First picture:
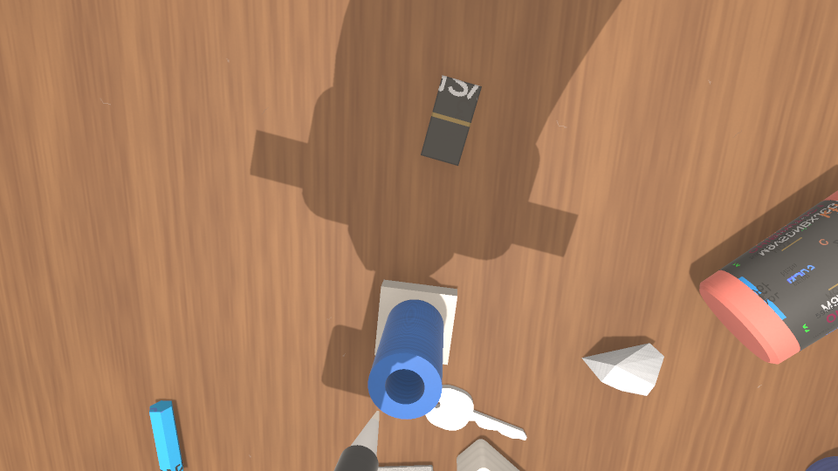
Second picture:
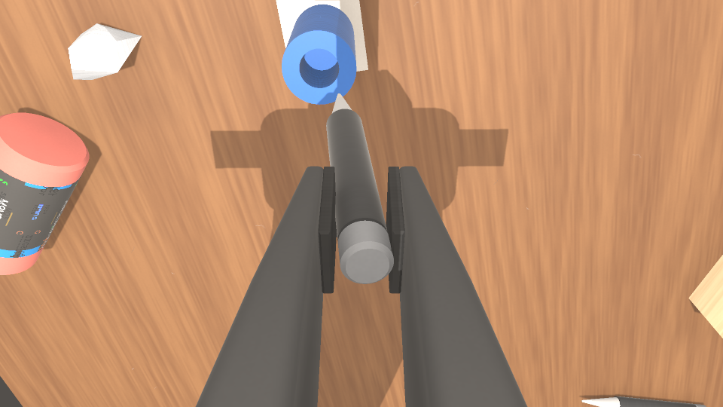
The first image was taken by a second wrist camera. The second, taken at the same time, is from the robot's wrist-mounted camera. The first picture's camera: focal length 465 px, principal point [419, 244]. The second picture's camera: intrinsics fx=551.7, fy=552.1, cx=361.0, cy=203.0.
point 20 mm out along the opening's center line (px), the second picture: [316, 85]
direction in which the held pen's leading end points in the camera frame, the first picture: [0.12, -0.19, 0.97]
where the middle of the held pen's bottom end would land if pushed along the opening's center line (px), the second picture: [339, 75]

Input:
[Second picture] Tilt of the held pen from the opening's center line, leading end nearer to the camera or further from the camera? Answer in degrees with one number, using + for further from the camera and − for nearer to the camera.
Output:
-2

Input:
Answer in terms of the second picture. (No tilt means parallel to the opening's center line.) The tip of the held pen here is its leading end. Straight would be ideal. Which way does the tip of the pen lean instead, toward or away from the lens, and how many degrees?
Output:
Toward the lens, 2°

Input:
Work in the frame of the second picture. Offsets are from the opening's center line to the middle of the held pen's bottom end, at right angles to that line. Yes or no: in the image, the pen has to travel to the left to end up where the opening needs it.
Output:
Yes

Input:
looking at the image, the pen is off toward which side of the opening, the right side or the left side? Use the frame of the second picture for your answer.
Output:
the right side
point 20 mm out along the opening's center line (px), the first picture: [398, 421]
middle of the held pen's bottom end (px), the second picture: [339, 94]

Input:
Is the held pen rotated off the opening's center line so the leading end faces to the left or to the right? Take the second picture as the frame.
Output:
left

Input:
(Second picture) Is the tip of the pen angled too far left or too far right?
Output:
Too far left
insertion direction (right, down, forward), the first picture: [0.06, -0.26, 0.96]
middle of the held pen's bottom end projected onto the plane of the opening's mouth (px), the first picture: [386, 375]
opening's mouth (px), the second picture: [319, 68]
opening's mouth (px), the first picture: [404, 386]
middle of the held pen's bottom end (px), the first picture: [377, 412]
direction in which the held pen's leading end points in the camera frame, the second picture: [-0.10, -0.53, 0.84]

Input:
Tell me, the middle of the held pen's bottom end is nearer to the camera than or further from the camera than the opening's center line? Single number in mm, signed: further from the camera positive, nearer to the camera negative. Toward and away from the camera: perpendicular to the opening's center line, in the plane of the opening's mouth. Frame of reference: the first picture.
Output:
-3
